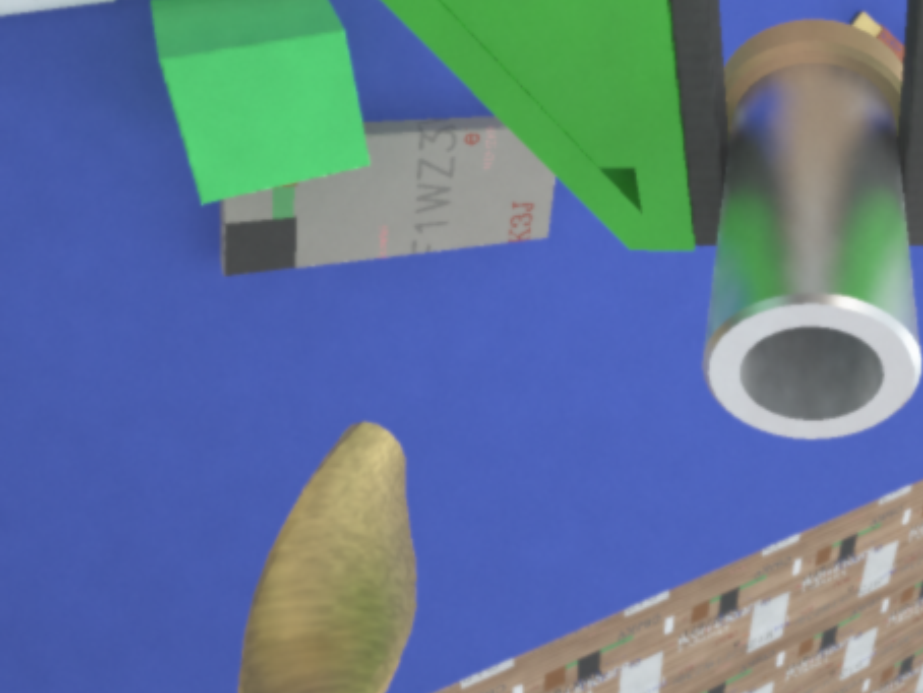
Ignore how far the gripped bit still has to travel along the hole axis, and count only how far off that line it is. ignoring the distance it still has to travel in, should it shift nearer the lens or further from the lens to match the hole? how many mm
nearer the lens, 10 mm

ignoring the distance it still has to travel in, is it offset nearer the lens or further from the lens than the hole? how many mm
further from the lens, 10 mm

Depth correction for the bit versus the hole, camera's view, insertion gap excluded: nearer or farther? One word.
nearer

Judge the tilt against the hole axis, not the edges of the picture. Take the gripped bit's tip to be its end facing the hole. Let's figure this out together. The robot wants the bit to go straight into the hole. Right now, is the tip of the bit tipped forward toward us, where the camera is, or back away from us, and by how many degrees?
Forward toward us, 3 degrees.

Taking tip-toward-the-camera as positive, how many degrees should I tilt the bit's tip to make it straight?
-3 degrees

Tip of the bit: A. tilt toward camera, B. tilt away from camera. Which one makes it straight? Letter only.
B

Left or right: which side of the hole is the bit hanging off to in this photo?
left

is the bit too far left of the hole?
yes

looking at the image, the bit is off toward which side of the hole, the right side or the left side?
the left side

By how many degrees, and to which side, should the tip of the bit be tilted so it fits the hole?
7° to the right

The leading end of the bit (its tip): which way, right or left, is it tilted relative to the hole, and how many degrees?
Left, 7°
